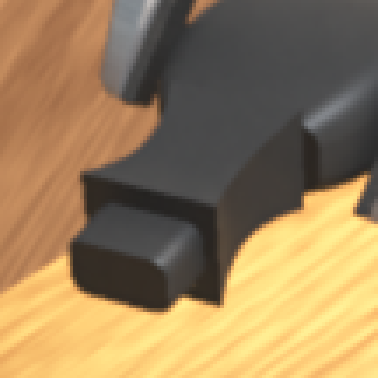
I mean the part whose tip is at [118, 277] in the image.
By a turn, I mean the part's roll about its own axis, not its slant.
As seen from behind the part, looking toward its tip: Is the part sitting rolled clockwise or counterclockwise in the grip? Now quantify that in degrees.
15° clockwise

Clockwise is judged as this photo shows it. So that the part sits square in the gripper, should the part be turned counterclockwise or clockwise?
clockwise

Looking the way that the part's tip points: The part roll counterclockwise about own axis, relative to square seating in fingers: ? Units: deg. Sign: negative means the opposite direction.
-15
